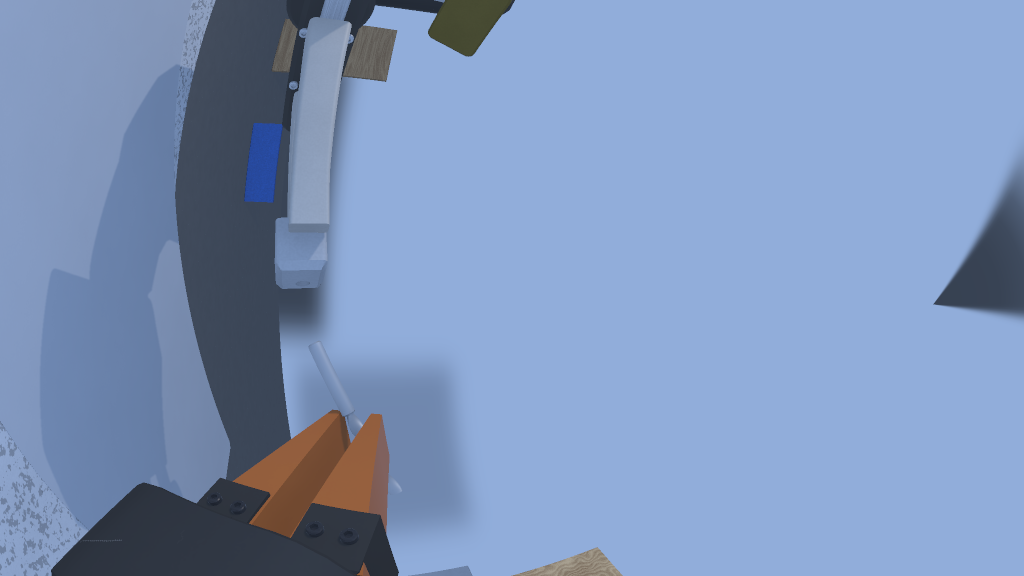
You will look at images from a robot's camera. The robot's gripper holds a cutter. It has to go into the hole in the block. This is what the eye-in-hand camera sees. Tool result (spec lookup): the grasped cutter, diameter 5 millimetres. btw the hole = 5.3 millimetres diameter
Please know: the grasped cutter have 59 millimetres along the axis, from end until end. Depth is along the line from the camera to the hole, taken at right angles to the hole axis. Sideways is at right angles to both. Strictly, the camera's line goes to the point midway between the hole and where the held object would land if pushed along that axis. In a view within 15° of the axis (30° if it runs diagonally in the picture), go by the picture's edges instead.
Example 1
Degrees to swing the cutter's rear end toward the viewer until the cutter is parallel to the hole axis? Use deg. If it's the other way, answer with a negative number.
8
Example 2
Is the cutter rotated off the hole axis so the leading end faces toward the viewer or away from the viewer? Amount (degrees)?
Toward, 8°
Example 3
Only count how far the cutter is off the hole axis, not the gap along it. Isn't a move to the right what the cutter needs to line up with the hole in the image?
No
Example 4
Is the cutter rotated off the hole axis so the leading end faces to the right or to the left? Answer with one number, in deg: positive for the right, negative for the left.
-19
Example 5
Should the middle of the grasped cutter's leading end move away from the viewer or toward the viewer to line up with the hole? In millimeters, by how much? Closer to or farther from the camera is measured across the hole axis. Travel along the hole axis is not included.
Toward, 0.4 mm
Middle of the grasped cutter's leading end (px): (314, 343)
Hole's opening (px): (302, 283)
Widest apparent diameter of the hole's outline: 14 px
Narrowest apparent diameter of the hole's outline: 5 px
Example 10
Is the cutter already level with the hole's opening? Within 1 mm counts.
No
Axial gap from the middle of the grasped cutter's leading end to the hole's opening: 21.1 mm
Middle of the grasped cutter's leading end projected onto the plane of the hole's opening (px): (309, 283)
